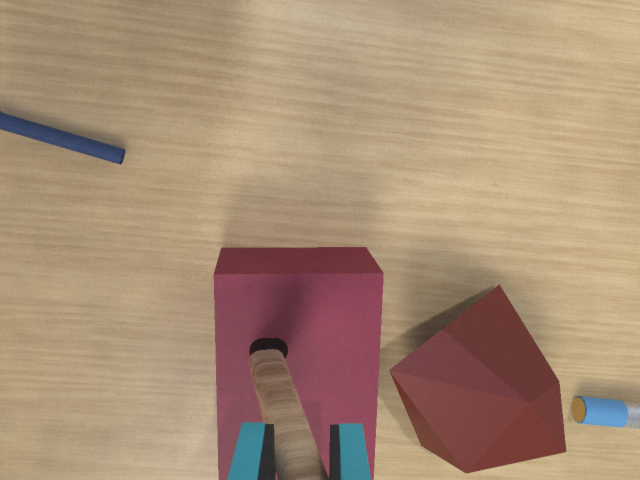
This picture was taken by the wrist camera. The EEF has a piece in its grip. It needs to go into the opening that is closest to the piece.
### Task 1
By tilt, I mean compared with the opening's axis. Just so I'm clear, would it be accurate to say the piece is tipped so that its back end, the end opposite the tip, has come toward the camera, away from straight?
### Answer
No

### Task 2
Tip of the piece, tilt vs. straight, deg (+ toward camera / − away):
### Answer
5°

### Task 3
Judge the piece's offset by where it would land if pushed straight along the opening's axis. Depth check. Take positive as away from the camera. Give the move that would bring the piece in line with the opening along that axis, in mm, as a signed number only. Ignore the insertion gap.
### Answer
-2

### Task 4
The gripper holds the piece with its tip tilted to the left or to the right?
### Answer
The tip is tilted to the left.

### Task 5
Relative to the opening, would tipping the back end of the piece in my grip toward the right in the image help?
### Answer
No

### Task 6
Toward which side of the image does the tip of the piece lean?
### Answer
Left

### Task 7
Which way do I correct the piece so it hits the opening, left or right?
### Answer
right
